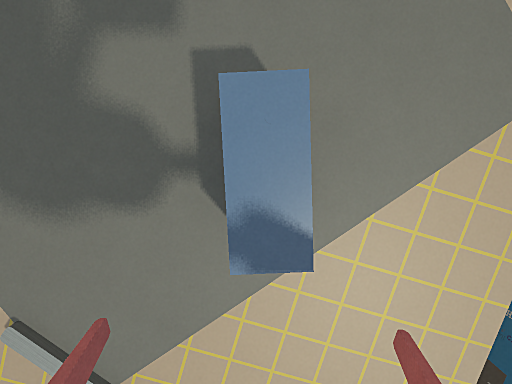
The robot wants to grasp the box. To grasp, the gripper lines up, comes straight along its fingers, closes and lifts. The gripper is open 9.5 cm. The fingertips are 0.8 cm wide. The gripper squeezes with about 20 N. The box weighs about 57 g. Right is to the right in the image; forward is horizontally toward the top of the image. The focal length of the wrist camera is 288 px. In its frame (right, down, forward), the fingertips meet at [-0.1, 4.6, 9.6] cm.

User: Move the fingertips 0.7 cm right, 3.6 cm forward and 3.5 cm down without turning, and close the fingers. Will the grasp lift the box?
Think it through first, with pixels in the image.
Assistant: Open fingertips: [161, 202] and [379, 210]
Their height above the table: 7.0 cm
Way in: clear.
The fingers overlap it by 0.5 cm from their tips.
Width at the pads: 3.6 cm
Once gripped, the pads press on it about 5° from head-on.
Weight: about 57 g
Center of mass: [265, 172]
The pads can hold that.
Answer: Yes.

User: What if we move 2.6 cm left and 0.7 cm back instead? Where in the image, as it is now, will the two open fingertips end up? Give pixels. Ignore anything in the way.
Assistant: [33, 343] and [316, 354]

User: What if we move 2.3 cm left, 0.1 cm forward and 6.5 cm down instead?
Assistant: [127, 255] and [298, 262]
